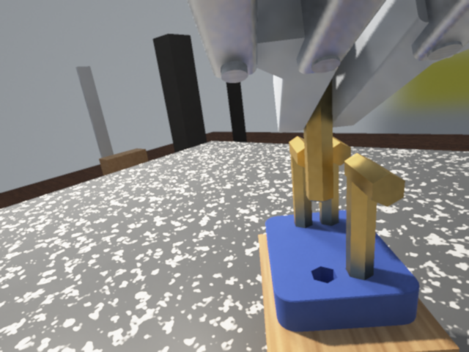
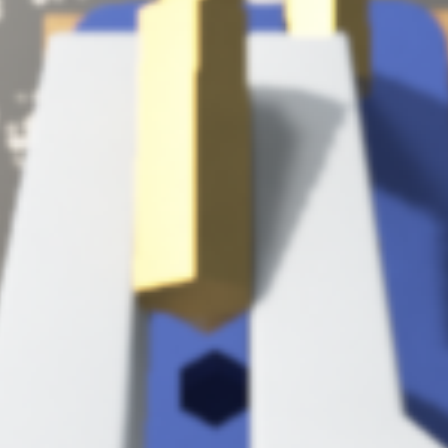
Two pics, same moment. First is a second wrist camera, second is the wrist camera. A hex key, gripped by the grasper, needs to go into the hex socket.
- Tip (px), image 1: x=319, y=198
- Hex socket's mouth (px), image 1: x=323, y=274
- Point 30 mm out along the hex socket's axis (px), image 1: x=322, y=203
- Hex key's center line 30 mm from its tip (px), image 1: x=317, y=114
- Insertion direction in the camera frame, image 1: [0.12, 0.94, 0.32]
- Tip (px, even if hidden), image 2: x=207, y=293
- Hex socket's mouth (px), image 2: x=215, y=388
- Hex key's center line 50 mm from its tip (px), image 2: x=196, y=93
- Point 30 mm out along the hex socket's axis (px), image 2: x=208, y=326
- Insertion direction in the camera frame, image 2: [0.00, 0.37, 0.93]
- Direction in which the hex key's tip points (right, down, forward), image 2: [-0.01, 0.42, 0.91]
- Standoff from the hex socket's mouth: 30.8 mm
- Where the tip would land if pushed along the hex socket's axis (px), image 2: x=214, y=360
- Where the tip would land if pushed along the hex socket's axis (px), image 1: x=321, y=268

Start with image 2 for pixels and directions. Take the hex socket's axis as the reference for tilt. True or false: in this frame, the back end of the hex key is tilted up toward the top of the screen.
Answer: True

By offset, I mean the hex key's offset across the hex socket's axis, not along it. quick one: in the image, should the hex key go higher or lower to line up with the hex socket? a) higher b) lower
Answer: b

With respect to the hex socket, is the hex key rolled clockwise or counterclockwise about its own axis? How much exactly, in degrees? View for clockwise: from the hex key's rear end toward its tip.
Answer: 0°
